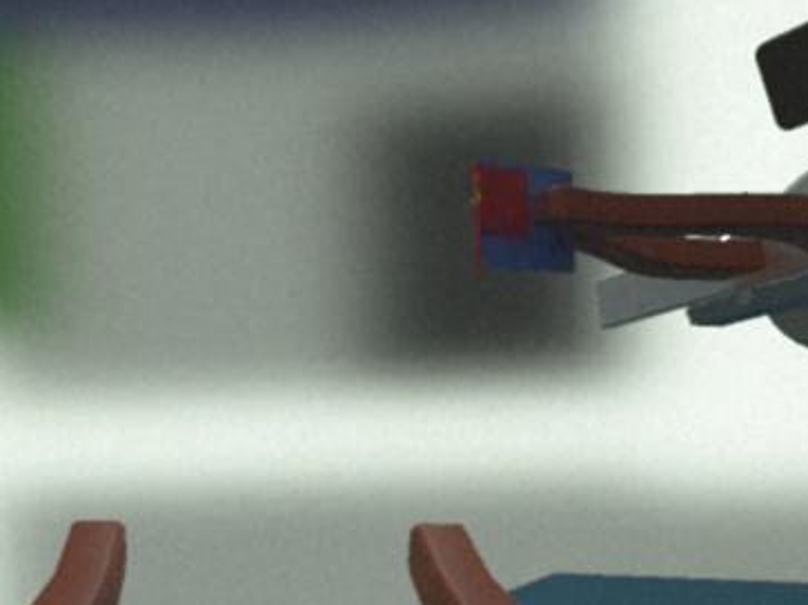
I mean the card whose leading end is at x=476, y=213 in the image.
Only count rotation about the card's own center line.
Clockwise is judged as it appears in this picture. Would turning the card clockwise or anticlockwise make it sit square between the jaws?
Anticlockwise
